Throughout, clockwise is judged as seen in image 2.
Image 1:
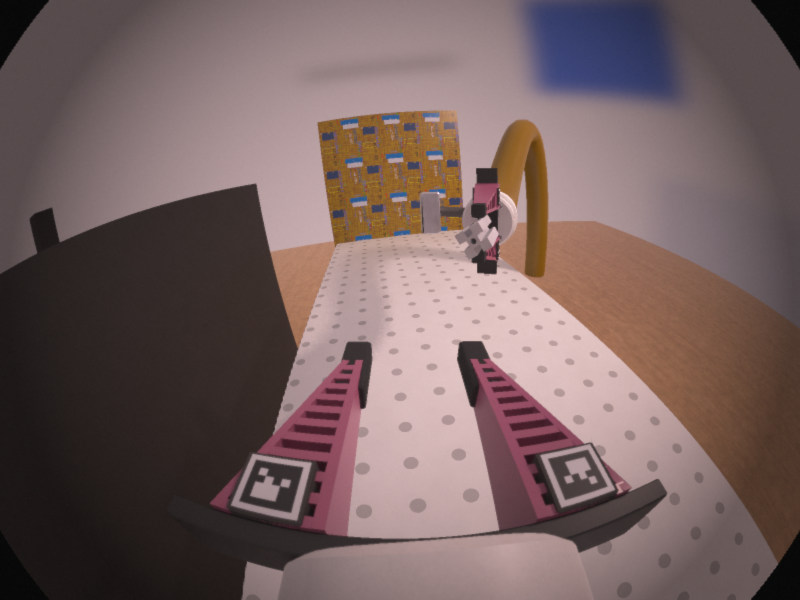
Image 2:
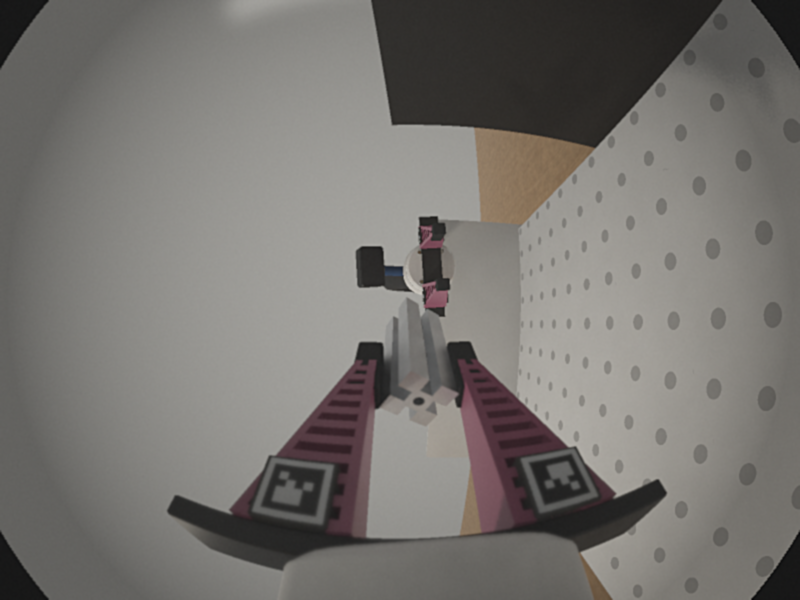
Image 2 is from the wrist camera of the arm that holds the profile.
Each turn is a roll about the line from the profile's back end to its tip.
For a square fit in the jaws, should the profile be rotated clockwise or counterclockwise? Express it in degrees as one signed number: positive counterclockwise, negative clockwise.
32.0
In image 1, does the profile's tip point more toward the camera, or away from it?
Toward
